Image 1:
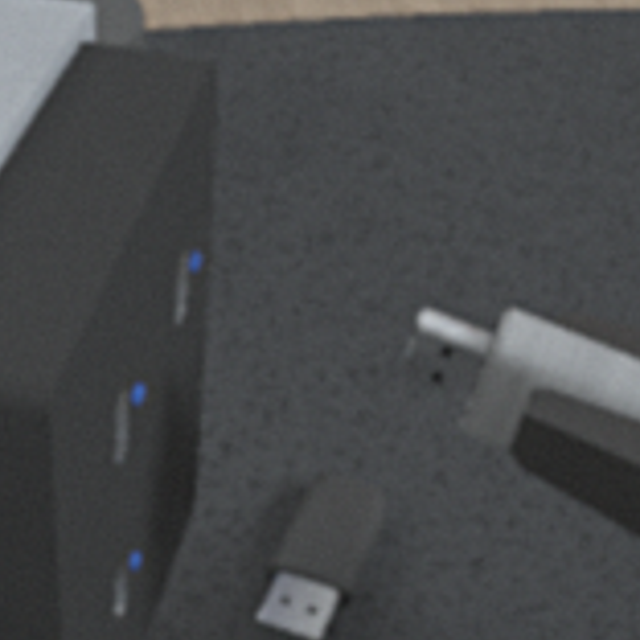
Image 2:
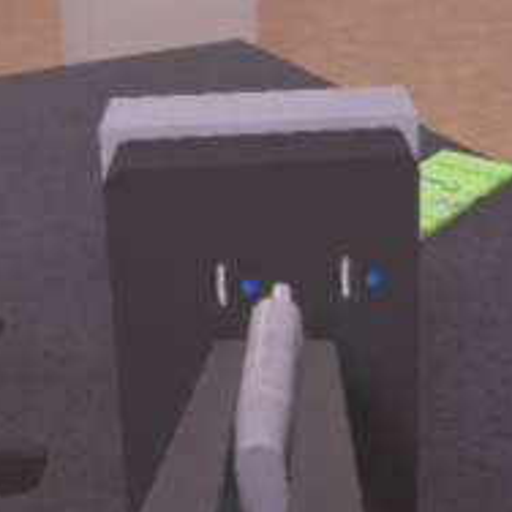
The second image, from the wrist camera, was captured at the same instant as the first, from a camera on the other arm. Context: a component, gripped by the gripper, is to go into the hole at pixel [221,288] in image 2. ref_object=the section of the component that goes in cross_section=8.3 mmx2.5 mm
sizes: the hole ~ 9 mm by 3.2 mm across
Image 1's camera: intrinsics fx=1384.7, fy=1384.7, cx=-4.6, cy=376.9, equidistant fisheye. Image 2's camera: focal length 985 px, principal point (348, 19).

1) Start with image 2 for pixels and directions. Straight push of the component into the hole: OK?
Not yet. Tilt the component's tail end 7 degrees to the right and 6 degrees nearer to the camera, pivoting on its leading end. Turn it 4 degrees clockwise, as seen from its tail end. Shift the component 9 mm to the left and 10 mm further from the camera. Then guide it straight in.

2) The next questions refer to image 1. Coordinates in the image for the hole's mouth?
(122, 425)

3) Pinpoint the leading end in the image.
(412, 341)

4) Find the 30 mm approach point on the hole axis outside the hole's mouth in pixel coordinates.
(432, 498)

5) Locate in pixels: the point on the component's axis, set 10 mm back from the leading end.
(512, 382)

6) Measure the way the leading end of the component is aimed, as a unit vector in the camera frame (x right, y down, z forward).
[-0.88, -0.37, 0.30]

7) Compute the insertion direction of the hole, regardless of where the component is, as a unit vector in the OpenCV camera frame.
[-0.93, -0.22, 0.30]

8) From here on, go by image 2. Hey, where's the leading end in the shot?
(283, 308)

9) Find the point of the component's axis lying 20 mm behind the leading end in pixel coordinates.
(272, 409)

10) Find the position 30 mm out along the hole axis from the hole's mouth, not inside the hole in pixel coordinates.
(218, 396)

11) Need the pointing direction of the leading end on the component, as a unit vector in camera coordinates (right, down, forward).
[0.01, -0.34, 0.94]

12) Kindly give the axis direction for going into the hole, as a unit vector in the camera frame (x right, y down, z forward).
[-0.11, -0.23, 0.97]

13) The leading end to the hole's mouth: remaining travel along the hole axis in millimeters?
25 mm

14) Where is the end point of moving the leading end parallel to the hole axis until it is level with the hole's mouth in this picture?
(276, 230)

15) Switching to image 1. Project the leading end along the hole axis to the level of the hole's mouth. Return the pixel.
(152, 286)

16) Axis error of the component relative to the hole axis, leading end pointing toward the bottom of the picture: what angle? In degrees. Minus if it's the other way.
-9
